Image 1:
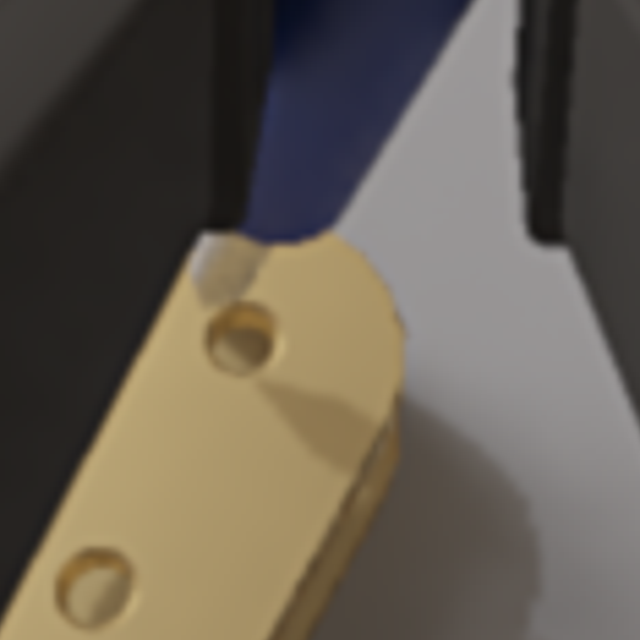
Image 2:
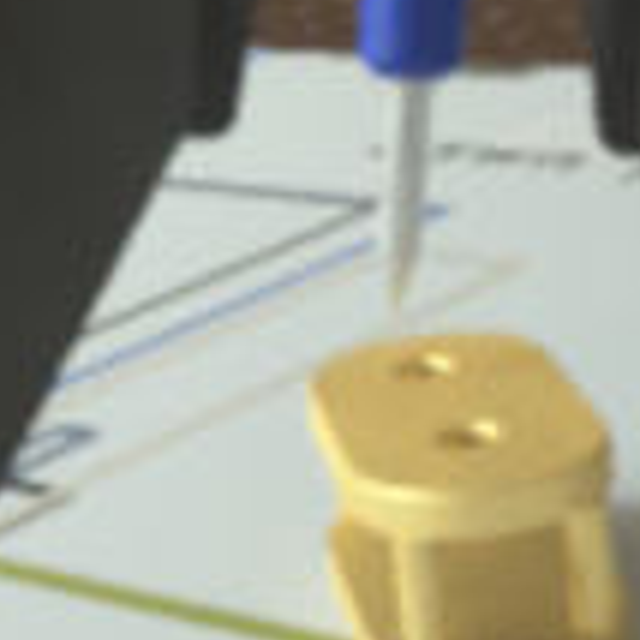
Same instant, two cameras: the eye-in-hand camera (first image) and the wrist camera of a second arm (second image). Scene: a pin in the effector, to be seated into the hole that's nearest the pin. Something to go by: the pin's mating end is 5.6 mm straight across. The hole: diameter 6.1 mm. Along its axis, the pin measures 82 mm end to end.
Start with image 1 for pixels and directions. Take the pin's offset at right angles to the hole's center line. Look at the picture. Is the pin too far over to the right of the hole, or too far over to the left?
left
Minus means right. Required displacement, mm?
-3.1 mm
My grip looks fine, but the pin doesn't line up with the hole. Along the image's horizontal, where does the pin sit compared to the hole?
To the left of it.
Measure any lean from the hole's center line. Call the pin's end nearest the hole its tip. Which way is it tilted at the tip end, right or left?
left
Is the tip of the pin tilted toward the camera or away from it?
away
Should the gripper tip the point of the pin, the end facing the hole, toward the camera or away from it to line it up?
Toward the camera
